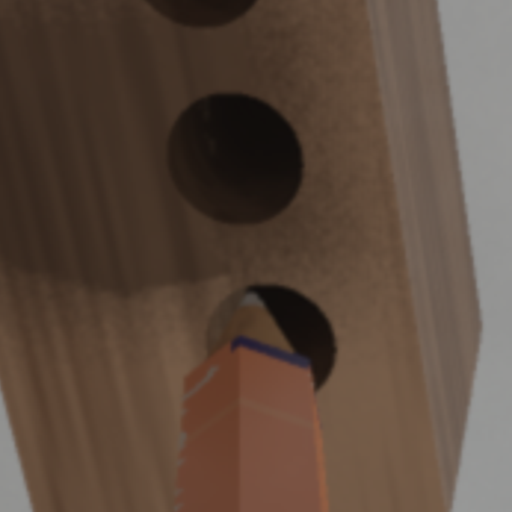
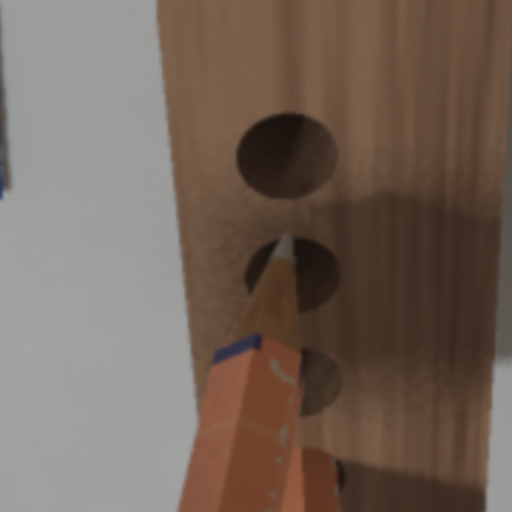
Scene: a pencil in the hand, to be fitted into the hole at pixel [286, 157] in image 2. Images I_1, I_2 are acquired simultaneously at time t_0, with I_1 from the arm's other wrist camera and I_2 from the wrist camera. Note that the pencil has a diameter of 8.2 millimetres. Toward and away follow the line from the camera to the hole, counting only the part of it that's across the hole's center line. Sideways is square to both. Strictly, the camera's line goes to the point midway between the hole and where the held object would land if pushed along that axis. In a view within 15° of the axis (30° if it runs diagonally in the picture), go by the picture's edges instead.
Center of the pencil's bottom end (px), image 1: (251, 299)
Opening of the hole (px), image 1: (271, 345)
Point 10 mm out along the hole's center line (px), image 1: (247, 398)
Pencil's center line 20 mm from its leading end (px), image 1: (253, 410)
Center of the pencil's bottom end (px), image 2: (287, 236)
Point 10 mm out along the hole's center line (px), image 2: (291, 226)
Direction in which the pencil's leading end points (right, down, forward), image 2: [0.15, -0.75, 0.64]
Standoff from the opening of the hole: 4.7 mm
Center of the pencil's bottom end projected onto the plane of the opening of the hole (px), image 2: (285, 204)
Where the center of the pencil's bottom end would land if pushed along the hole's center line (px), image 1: (262, 276)
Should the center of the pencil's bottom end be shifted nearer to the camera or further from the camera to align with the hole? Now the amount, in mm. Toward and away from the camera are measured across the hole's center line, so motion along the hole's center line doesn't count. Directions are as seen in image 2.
5.0 mm nearer
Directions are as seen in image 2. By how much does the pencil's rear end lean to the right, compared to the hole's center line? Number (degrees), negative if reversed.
-9
